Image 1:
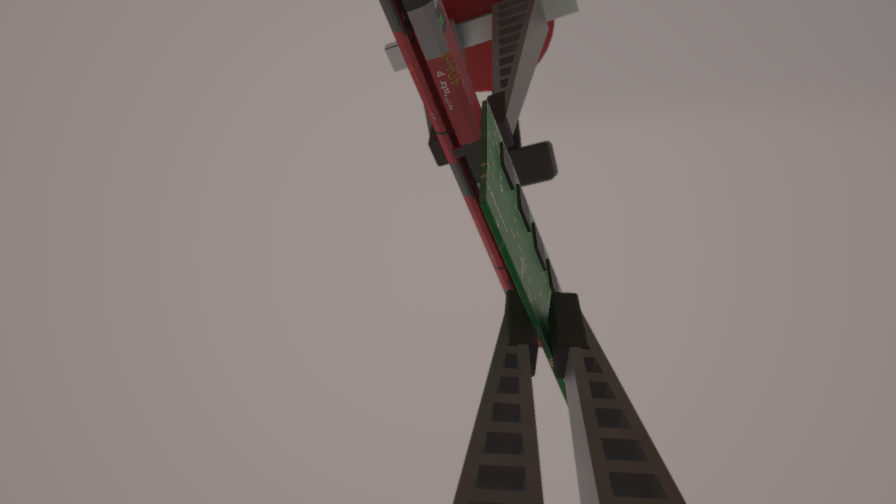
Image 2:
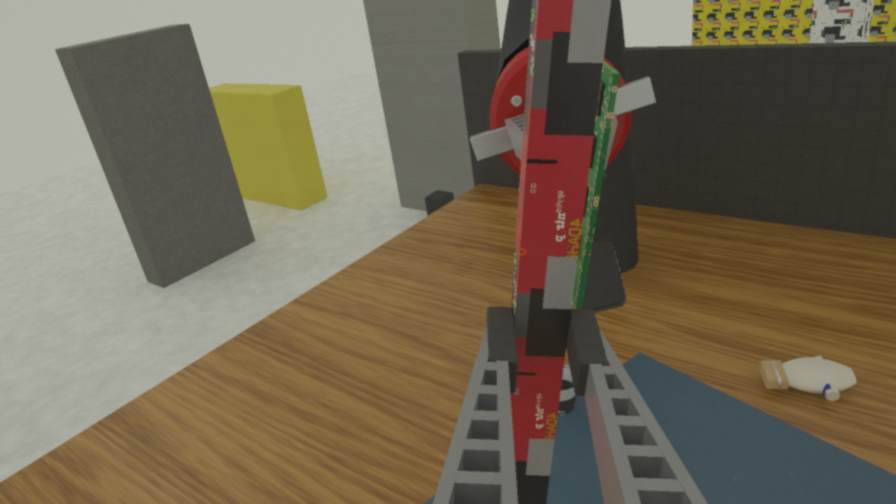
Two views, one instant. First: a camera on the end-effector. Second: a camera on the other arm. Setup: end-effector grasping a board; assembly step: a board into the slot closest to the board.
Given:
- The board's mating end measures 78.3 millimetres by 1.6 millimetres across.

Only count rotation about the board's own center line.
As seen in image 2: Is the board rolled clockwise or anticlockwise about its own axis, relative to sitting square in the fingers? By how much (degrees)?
Clockwise, 24°

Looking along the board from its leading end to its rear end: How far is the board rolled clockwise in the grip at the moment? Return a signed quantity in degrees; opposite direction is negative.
24

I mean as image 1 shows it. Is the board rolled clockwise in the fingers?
No

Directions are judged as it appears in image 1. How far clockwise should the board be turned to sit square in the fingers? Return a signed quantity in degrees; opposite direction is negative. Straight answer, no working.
24
